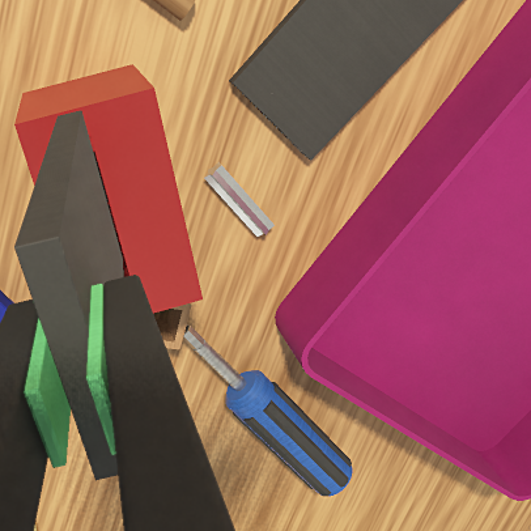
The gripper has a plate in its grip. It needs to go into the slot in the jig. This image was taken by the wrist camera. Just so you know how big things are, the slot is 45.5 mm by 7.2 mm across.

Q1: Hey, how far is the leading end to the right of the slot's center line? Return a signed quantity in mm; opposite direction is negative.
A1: -1.5
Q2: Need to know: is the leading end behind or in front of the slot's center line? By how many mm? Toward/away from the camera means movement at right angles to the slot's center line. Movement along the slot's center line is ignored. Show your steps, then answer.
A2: Leading end at [91, 190], slot at [103, 224]
Gap along the axis ≈ 13.5 mm
Pushed straight in, it lands at [89, 178]
Its miss has a component of 47.7 px toward the viewer
Scale that way ≈ 3.12 px/mm
Offset = 47.7 / 3.12 = 15.3 mm
Answer: In front, 15.3 mm
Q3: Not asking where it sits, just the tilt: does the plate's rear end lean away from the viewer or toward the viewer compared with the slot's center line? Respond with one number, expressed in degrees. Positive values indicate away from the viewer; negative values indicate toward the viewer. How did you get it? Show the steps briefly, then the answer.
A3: Leading end at [91, 190]
50 mm back along its center line: [87, 256]
If it were straight, that would be at [102, 252]
The difference has a component of 1.0 px away from the viewer
At about 4.2 px/mm, that's 1.0 / 4.2 = 0.2 mm
Its rear end leans asin(0.2 / 50) = 0° that way
Answer: 0
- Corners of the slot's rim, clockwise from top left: [71, 157], [94, 151], [131, 284], [110, 290]
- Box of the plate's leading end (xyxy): [57, 109, 122, 263]
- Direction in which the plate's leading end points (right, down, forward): [-0.08, -0.43, 0.90]
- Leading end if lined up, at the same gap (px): [106, 238]
